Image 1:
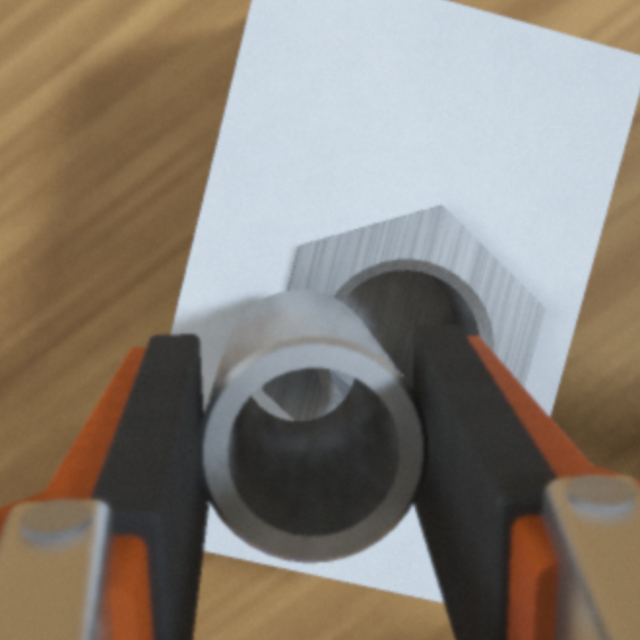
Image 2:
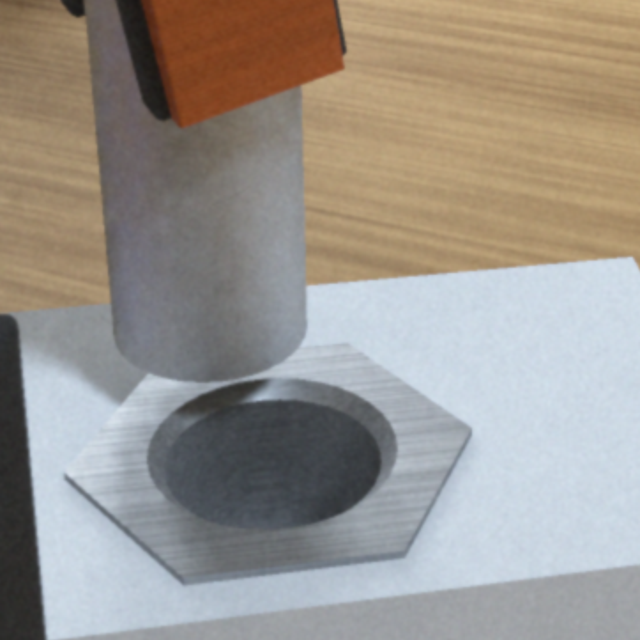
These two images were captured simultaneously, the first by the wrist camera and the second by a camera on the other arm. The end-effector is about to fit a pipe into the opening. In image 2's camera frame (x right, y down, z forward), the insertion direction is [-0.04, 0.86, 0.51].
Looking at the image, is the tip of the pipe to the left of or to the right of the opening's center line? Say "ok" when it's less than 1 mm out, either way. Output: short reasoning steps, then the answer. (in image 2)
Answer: Leading end at (211, 327), opening at (273, 449)
Gap along the axis ≈ 7.1 mm
Pushed straight in, it lands at (213, 375)
Its miss has a component of 55.9 px left
Scale that way ≈ 8.34 px/mm
Offset = 55.9 / 8.34 = 6.7 mm
Final answer: left
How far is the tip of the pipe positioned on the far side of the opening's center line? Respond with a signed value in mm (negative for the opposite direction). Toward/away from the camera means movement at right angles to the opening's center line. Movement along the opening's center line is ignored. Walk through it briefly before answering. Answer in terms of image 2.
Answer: Leading end at (211, 327), opening at (273, 449)
Gap along the axis ≈ 7.1 mm
Pushed straight in, it lands at (213, 375)
Its miss has a component of 77.4 px to the far side
Scale that way ≈ 4.84 px/mm
Offset = 77.4 / 4.84 = 16.0 mm
Final answer: +16.0
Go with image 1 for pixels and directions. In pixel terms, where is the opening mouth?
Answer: (405, 349)
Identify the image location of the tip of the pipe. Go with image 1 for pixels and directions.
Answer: (299, 365)
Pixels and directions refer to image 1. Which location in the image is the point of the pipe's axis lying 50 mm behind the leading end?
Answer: (313, 447)
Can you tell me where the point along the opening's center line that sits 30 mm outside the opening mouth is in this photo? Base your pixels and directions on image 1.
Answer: (436, 383)
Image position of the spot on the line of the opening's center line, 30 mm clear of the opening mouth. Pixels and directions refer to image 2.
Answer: (265, 229)
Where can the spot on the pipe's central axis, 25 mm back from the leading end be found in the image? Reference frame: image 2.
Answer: (201, 146)
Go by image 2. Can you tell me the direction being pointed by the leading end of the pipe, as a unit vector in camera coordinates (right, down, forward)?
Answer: [-0.04, 0.86, 0.51]
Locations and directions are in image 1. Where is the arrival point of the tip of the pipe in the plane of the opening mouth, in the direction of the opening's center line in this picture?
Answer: (298, 358)
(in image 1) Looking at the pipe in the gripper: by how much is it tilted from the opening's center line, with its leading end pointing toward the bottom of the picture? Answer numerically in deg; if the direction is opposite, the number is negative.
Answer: 0
